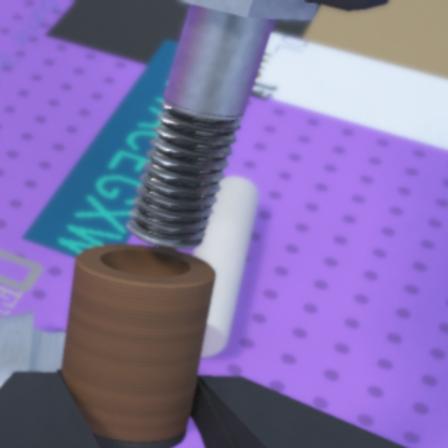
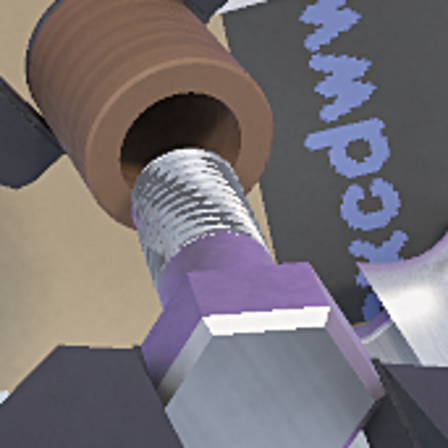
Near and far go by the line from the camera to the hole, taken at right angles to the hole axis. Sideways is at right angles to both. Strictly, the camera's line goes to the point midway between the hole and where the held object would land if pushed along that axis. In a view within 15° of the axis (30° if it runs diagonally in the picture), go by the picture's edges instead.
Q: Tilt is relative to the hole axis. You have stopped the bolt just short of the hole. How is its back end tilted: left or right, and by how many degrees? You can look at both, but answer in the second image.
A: Left, 6°

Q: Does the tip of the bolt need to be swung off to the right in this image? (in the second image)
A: No.

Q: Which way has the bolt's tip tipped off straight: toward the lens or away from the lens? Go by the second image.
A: Away from the lens, by 6°.

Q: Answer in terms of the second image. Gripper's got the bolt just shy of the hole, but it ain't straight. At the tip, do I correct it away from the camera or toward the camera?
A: Toward

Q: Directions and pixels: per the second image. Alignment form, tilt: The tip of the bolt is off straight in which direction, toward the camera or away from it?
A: The tip is off straight by 6° away from the camera.

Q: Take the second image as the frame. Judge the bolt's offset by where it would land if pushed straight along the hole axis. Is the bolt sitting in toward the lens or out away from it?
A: out

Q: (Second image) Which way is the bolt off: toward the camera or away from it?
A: Away from the camera, 2 mm.

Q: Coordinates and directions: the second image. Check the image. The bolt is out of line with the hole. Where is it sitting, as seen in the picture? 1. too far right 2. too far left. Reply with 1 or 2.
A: 2
